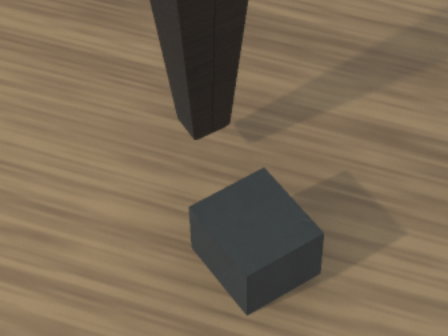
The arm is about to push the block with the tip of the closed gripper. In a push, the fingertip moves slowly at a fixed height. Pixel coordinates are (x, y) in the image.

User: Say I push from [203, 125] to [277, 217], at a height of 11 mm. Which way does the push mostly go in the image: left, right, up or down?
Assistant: down

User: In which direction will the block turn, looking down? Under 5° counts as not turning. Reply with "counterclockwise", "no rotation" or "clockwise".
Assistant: clockwise
